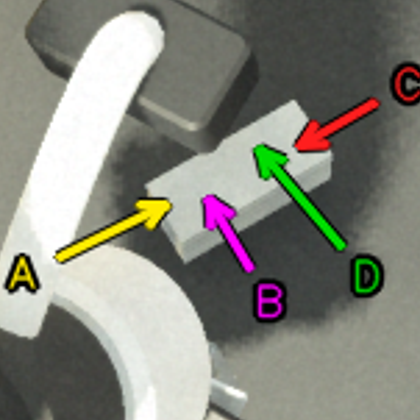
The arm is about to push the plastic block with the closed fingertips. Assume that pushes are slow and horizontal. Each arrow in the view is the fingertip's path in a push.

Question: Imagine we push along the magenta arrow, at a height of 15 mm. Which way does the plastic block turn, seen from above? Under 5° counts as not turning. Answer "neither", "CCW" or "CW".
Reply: CW
